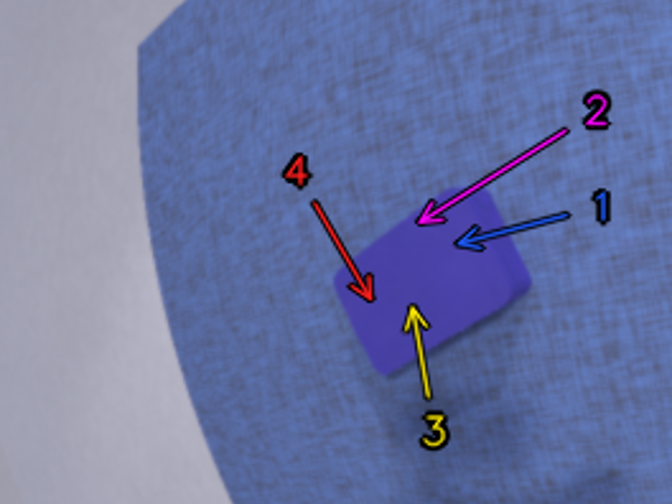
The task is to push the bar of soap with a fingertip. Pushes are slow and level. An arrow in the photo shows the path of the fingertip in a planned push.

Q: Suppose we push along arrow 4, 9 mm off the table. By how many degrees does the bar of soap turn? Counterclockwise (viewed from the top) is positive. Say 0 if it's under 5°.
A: 24
